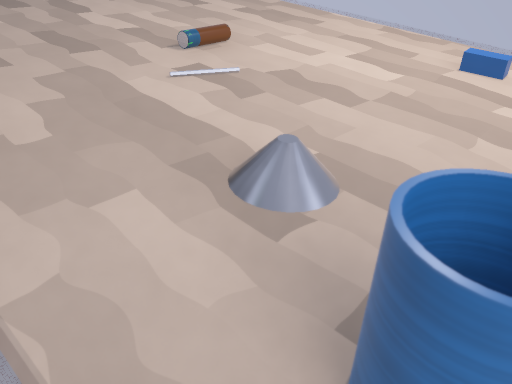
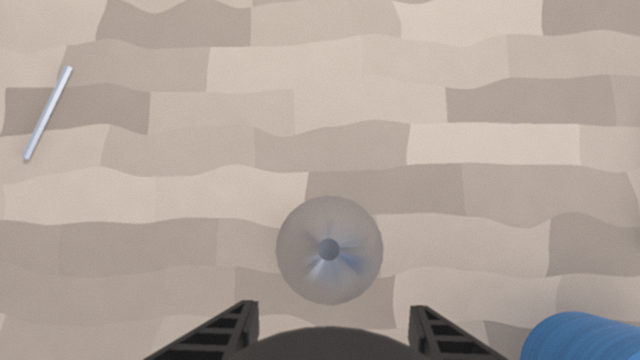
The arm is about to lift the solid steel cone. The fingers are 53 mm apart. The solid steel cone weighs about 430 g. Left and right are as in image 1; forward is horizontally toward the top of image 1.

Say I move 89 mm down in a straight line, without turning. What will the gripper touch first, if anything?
Nothing
